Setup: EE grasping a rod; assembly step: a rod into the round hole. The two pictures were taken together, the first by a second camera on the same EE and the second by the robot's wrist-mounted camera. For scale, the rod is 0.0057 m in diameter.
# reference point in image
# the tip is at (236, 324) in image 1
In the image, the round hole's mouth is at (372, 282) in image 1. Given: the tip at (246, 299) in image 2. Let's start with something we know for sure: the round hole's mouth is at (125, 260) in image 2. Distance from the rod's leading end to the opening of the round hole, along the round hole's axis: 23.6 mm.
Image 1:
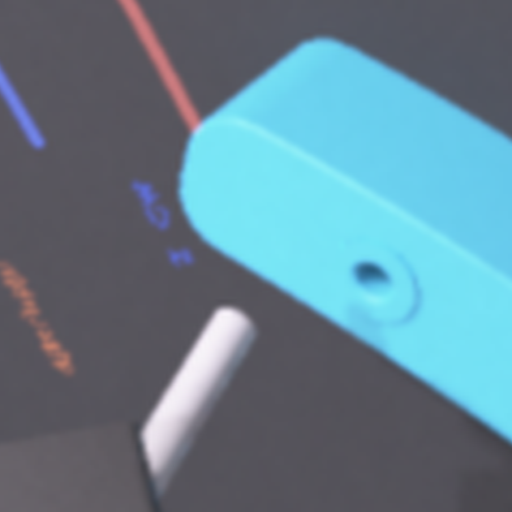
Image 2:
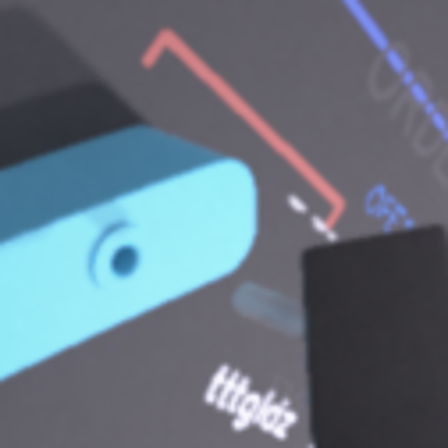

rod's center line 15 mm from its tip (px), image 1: (182, 413)
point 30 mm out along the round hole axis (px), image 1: (268, 406)
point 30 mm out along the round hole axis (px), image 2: (226, 320)
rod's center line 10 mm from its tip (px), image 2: (278, 311)
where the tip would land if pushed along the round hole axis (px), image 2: (167, 255)
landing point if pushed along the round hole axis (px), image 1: (320, 234)

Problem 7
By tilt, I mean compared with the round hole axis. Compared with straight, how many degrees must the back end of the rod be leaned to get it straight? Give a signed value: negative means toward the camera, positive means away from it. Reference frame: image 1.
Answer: -10°

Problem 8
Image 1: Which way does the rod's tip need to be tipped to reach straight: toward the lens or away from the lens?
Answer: Away from the lens, by 10°.

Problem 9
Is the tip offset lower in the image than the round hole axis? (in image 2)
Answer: no
